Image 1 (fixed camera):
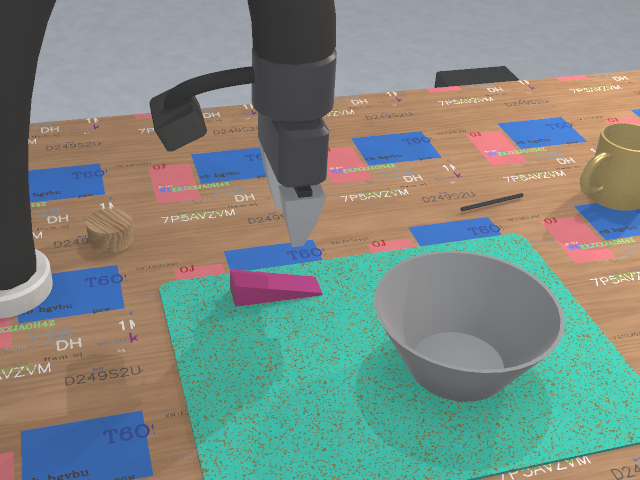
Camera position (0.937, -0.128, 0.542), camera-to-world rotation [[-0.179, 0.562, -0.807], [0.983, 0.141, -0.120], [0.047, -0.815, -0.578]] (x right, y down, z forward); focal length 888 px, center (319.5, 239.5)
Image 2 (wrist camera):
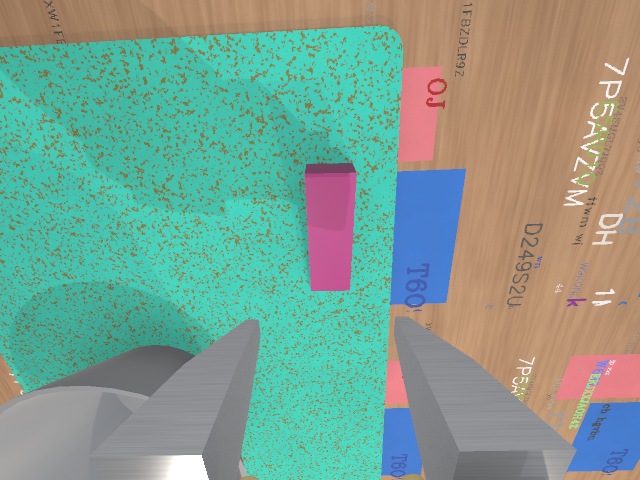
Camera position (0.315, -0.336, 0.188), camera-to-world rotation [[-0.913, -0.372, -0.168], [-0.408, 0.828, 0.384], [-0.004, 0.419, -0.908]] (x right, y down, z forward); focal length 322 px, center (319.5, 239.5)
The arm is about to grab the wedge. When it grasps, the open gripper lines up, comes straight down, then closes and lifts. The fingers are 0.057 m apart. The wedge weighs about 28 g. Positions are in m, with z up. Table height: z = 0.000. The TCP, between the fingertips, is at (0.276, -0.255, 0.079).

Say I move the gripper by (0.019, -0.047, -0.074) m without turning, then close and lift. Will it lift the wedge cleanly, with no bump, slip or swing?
Yes

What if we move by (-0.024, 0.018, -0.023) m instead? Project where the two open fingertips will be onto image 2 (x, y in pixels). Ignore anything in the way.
(299, 338) and (409, 336)

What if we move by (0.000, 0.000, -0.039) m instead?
(272, 278) and (379, 276)

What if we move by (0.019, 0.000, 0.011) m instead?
(209, 330) and (357, 327)

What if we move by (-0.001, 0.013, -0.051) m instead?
(268, 284) and (366, 282)

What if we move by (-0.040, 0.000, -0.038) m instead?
(339, 304) and (442, 302)

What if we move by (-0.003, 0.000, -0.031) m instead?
(275, 289) and (386, 287)

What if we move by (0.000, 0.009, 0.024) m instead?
(240, 388) and (394, 385)
